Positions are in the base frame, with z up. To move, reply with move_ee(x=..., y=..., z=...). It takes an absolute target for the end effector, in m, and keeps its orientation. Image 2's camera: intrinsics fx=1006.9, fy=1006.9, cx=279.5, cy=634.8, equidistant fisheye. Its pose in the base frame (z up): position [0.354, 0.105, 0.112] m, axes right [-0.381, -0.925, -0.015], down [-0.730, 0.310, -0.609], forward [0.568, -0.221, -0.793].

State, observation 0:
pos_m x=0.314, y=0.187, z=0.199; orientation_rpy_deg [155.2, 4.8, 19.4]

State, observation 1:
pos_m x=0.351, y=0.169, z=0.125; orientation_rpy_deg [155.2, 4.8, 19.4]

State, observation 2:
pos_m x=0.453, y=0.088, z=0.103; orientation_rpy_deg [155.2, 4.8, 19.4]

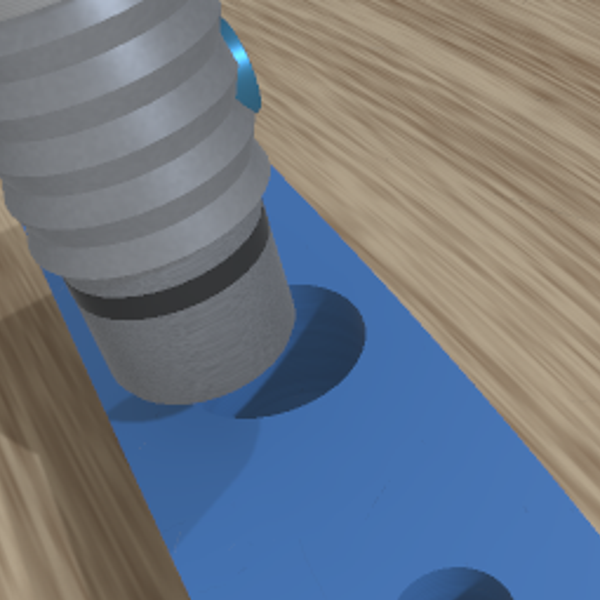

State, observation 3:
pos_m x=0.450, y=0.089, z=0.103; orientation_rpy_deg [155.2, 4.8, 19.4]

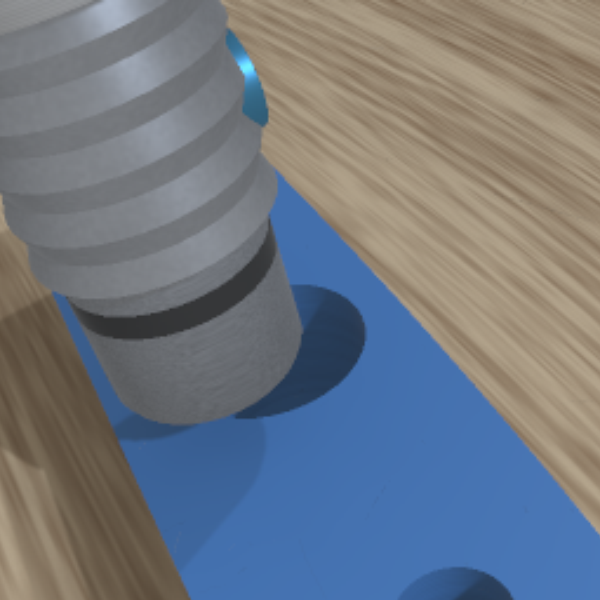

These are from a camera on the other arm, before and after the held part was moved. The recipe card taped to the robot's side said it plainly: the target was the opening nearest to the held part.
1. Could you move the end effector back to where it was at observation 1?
move_ee(x=0.351, y=0.169, z=0.125)
